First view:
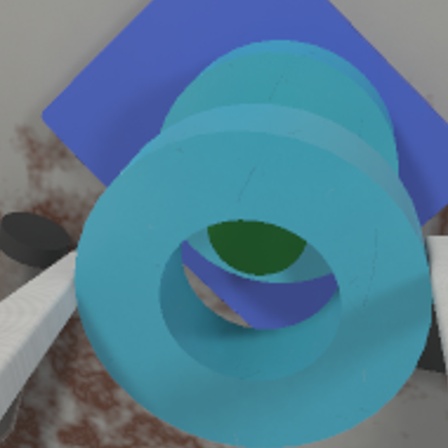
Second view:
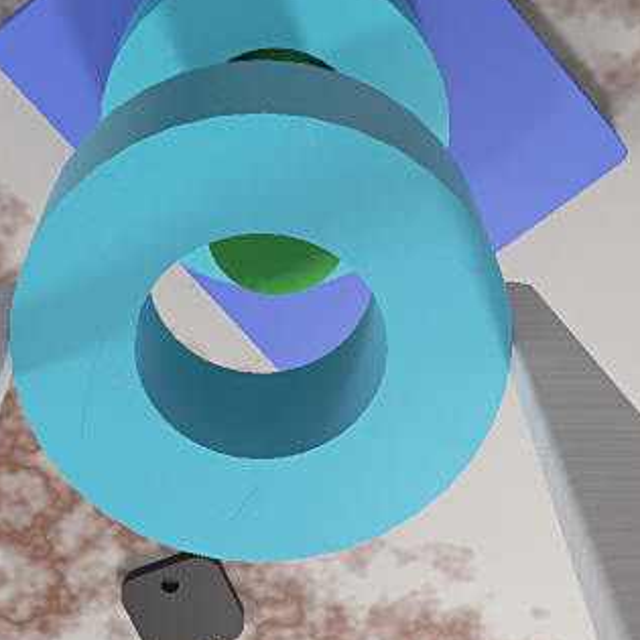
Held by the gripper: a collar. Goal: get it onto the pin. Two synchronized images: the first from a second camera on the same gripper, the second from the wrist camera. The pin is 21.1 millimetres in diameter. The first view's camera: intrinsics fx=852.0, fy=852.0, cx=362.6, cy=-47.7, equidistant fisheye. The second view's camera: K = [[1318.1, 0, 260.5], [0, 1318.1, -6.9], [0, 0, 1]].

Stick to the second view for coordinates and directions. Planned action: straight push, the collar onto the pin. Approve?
Yes. It's lined up and straight, so push it straight on.
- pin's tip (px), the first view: (257, 230)
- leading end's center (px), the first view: (261, 258)
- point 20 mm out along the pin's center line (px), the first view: (244, 268)
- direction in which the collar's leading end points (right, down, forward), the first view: [-0.01, -0.05, 1.00]
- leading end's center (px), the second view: (261, 272)
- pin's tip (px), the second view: (277, 231)
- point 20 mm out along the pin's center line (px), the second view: (279, 297)
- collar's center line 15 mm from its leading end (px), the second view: (260, 328)
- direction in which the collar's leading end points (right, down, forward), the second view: [0.00, -0.27, 0.96]
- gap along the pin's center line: 14 mm
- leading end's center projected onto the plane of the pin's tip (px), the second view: (261, 227)
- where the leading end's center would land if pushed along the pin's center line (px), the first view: (269, 232)
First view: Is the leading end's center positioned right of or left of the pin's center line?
right
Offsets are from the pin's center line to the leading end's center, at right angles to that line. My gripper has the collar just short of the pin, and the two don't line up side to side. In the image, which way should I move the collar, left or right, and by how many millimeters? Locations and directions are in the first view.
Left, 2 mm
